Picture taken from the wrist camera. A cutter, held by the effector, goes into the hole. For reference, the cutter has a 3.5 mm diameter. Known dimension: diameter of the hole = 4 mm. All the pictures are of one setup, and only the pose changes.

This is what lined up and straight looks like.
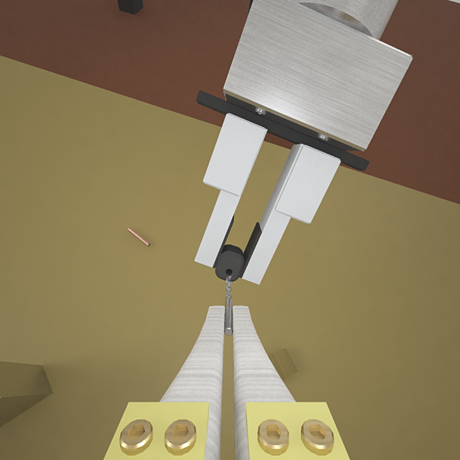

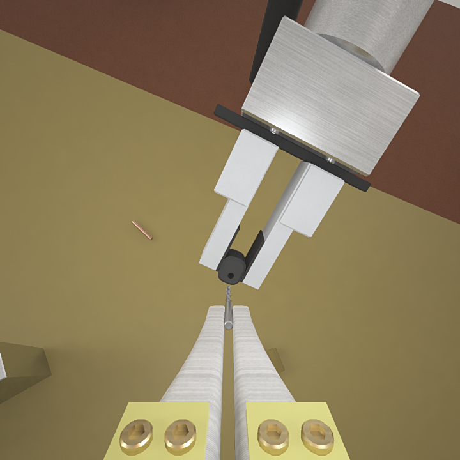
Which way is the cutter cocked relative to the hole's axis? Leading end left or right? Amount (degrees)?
0°
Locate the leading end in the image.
(228, 287)
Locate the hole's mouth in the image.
(230, 276)
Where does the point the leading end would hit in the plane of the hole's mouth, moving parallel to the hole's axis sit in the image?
(228, 275)

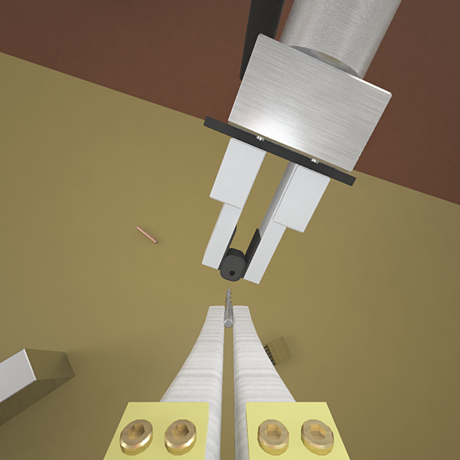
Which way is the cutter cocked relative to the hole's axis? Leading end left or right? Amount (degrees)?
0°
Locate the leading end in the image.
(229, 290)
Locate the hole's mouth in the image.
(232, 273)
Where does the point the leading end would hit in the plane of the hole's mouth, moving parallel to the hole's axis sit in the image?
(229, 269)

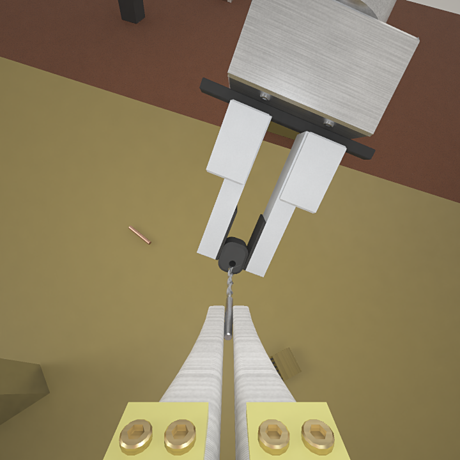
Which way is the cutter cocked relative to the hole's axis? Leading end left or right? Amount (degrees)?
Right, 2°
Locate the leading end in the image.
(230, 268)
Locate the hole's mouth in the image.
(232, 264)
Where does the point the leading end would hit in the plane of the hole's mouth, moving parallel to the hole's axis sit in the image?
(230, 265)

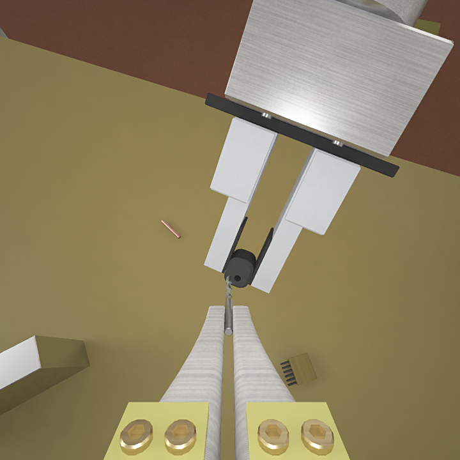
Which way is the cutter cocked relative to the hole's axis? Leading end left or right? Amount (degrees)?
Left, 9°
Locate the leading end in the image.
(229, 277)
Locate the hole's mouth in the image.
(237, 278)
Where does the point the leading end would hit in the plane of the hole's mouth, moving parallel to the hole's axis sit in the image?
(230, 273)

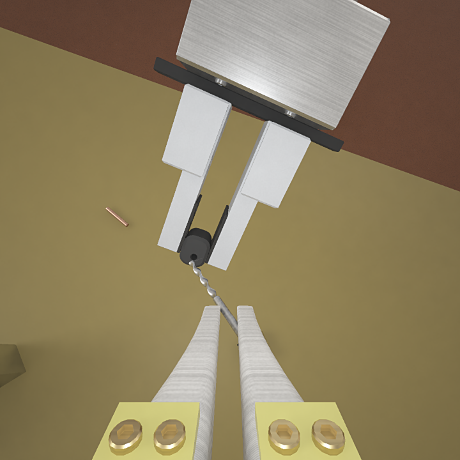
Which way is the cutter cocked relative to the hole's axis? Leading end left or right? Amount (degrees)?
Left, 33°
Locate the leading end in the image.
(191, 262)
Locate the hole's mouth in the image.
(193, 257)
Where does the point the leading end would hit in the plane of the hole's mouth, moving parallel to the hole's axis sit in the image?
(193, 255)

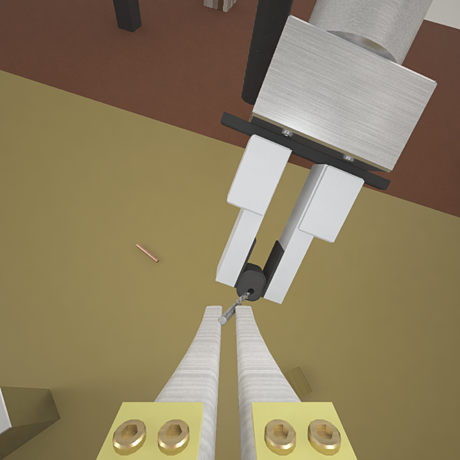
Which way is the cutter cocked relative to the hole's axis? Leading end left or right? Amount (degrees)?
Right, 12°
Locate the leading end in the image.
(247, 294)
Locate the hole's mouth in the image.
(250, 291)
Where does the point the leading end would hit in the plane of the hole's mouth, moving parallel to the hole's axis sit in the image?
(246, 290)

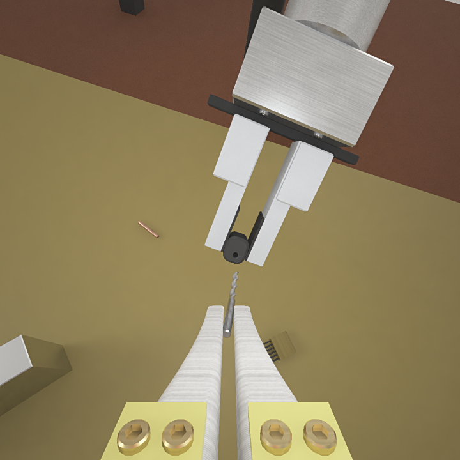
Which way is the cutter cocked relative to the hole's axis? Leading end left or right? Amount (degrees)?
Right, 6°
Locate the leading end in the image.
(236, 273)
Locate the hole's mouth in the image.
(235, 255)
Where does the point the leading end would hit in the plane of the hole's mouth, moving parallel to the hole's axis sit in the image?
(235, 256)
